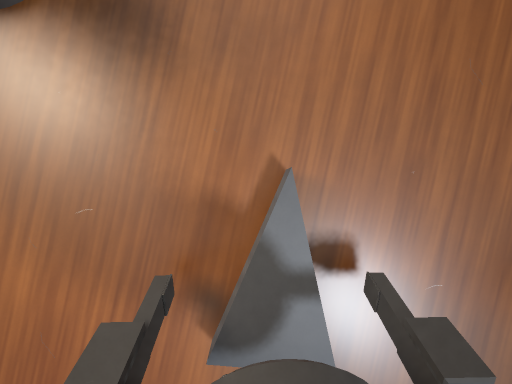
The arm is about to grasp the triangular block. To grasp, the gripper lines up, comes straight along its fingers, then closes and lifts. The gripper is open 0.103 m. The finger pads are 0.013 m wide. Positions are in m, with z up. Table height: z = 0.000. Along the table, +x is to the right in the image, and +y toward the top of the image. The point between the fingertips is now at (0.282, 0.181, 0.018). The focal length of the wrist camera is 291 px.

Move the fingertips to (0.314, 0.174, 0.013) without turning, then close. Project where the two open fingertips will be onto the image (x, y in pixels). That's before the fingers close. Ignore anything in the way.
(235, 291) and (418, 289)

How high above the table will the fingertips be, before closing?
0.013 m

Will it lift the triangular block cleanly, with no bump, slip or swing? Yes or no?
No

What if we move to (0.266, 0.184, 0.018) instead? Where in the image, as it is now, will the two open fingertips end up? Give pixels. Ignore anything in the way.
(144, 278) and (336, 276)

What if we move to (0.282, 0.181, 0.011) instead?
(176, 280) and (360, 277)
